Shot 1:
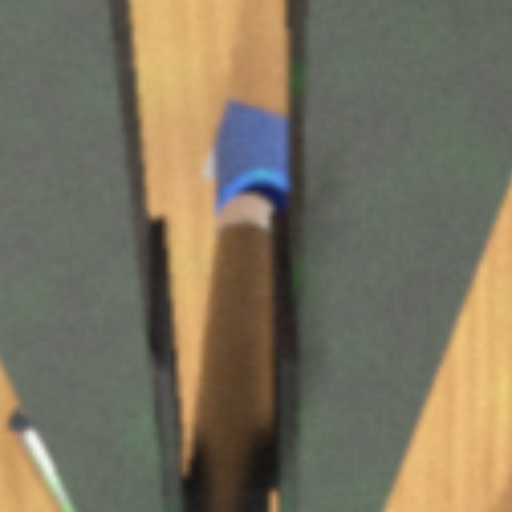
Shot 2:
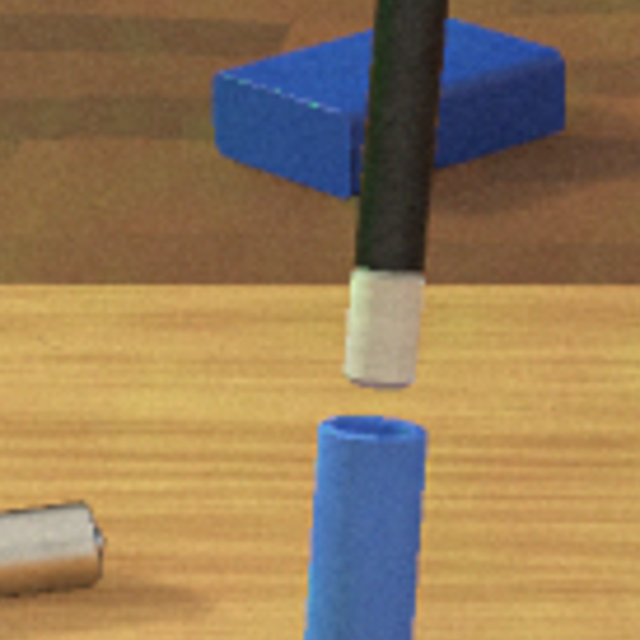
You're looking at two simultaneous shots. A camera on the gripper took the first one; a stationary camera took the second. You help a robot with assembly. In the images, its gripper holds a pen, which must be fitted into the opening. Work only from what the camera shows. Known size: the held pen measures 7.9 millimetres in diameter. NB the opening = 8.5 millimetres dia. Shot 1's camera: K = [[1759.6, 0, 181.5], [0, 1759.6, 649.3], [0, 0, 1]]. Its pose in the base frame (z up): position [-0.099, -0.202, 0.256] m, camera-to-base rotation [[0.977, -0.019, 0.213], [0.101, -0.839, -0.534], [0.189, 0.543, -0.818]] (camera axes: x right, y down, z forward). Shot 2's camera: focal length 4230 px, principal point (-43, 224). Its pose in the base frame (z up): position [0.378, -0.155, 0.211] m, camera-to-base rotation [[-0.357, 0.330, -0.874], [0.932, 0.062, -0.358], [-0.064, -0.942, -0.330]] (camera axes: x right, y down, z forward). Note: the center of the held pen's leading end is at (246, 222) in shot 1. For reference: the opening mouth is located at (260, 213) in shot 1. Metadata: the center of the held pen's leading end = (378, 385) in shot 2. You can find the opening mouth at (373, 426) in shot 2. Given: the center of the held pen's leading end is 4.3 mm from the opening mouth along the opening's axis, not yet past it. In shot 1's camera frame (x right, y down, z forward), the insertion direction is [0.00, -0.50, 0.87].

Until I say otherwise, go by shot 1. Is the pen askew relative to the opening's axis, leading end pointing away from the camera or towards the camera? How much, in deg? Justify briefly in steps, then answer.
If it were straight, the pen would be seen about 16° from end-on
It's seen about 16° from end-on
Its rear end leans 16 - 16 = 0°
Answer: 0°
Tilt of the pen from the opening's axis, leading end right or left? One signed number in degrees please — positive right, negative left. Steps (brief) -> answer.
Leading end at (246, 222)
50 mm back along its center line: (238, 351)
If it were straight, that would be at (259, 356)
The difference has a component of 20.7 px left
At about 9.37 px/mm, that's 20.7 / 9.37 = 2.2 mm
Its rear end leans asin(2.2 / 50) = 3° that way, so its leading end points right
Answer: 3
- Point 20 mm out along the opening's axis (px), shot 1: (266, 258)
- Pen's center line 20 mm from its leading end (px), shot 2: (394, 205)
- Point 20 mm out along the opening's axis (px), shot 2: (386, 247)
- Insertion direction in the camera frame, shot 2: [-0.05, 0.98, 0.16]
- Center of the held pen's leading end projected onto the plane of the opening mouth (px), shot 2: (376, 422)
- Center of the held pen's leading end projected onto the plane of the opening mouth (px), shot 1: (245, 213)
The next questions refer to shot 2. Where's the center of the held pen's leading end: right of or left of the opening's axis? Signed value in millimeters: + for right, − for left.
0.3
